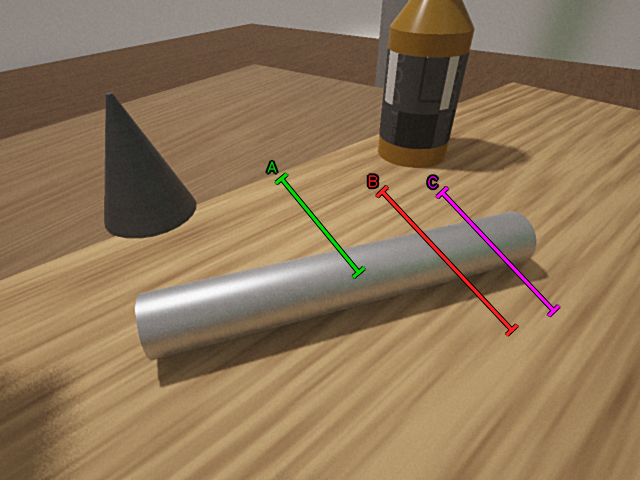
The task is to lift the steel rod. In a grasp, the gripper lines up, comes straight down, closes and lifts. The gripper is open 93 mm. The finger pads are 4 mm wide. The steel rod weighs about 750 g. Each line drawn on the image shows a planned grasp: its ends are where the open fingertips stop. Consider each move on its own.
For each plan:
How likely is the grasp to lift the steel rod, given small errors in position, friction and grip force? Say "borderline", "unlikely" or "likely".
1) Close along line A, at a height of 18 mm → unlikely
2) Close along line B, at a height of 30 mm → unlikely
